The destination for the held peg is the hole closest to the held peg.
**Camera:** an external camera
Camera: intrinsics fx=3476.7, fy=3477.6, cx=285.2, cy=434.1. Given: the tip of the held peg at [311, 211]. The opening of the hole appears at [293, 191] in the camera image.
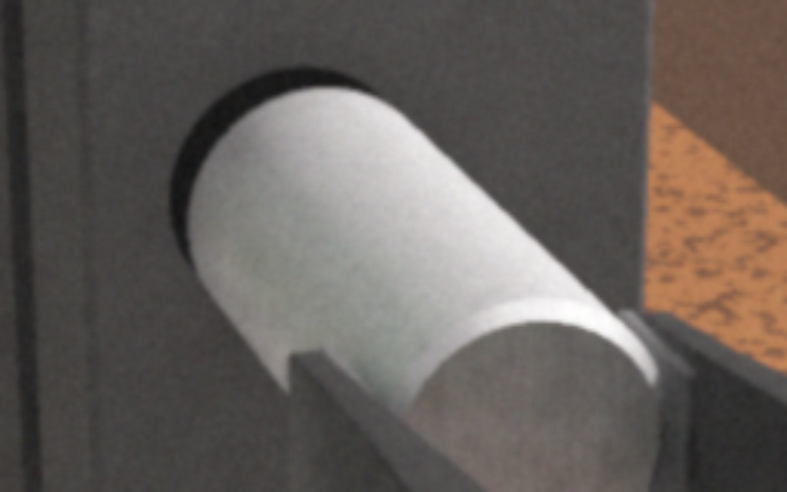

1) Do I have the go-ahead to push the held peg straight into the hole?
Yes. It's lined up and straight, so push it straight in.

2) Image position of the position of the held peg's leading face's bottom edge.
[311, 321]

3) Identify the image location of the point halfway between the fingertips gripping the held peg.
[474, 414]

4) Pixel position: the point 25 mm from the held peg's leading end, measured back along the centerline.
[382, 289]

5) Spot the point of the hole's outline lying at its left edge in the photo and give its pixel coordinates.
[168, 202]

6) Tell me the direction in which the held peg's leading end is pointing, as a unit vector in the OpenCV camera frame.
[-0.27, -0.37, 0.89]

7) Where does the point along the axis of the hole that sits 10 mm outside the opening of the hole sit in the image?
[320, 220]

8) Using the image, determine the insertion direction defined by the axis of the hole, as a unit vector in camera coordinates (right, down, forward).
[-0.27, -0.37, 0.89]

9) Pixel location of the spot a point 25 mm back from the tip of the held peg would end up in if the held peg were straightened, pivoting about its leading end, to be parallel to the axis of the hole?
[382, 290]

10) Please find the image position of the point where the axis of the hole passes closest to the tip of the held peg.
[311, 211]

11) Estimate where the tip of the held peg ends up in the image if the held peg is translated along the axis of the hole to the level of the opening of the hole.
[293, 191]

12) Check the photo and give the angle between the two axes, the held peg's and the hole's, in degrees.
0.2
